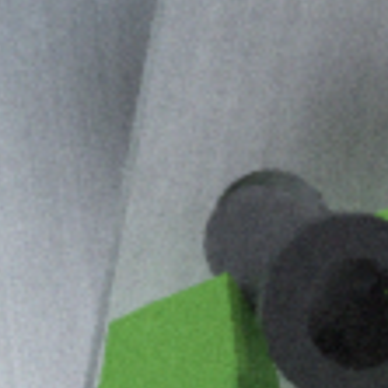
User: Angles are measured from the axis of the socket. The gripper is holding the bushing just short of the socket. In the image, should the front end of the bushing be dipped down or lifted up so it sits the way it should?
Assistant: down
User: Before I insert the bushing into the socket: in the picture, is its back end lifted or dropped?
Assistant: Dropped
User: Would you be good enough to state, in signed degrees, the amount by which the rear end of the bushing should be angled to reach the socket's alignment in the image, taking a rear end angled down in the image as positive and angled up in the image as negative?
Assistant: -2°
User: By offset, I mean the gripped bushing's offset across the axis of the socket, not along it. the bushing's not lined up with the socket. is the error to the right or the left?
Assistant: to the left
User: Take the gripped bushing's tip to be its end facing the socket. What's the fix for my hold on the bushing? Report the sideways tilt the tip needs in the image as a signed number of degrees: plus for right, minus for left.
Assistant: 8°
